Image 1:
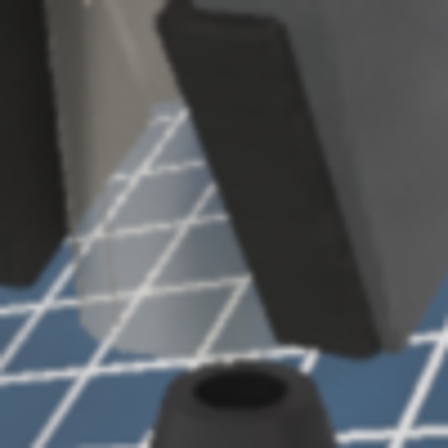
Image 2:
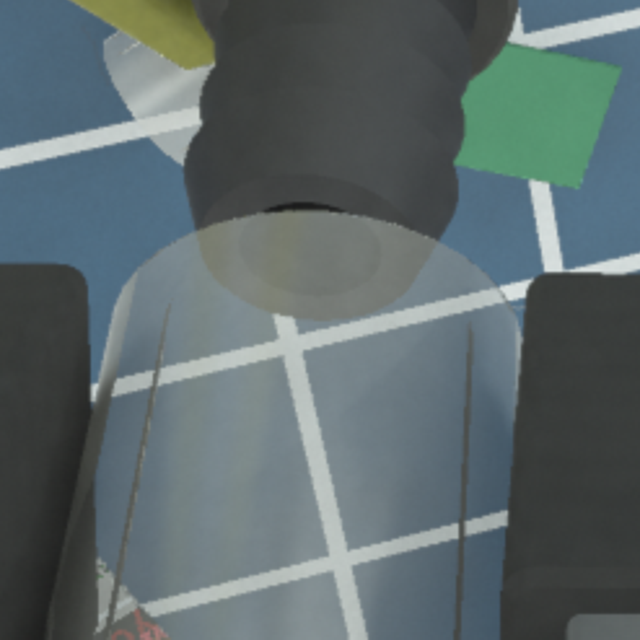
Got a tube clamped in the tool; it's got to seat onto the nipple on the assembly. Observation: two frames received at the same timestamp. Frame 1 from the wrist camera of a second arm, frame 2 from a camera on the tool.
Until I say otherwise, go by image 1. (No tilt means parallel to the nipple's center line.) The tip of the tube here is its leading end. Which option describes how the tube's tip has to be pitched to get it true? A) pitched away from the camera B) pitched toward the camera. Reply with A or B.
A

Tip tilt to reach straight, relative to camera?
2° away from the camera.

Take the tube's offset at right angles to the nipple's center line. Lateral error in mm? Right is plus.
-2 mm

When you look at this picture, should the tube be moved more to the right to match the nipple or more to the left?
right
